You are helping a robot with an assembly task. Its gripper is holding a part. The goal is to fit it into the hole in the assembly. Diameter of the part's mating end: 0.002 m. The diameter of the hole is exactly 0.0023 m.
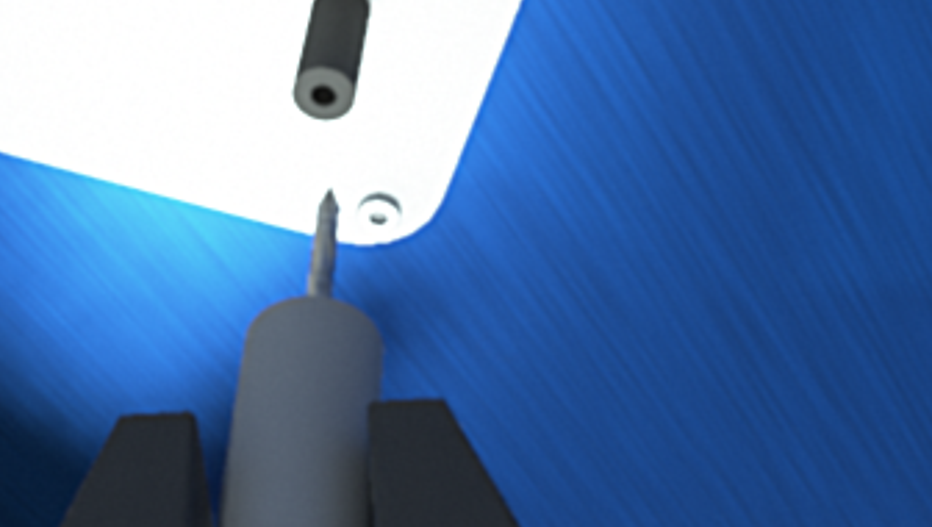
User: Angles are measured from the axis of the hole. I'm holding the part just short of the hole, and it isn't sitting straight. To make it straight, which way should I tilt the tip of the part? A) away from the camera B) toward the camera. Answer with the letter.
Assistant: B
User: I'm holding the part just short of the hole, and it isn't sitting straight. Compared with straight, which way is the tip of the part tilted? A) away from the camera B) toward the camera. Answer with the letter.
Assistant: A
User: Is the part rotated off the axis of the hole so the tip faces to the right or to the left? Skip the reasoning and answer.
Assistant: left
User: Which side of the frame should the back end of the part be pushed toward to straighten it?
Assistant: Left
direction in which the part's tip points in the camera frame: [0.07, -0.66, 0.75]
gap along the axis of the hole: 0.0096 m
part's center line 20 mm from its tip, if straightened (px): [298, 360]
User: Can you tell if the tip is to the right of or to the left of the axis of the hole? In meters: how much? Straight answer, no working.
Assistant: 0.0020 m right
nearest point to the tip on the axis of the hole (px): [309, 166]
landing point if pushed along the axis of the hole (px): [344, 114]
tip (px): [330, 185]
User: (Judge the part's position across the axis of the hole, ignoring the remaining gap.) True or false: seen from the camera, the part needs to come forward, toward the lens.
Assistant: True
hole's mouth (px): [323, 95]
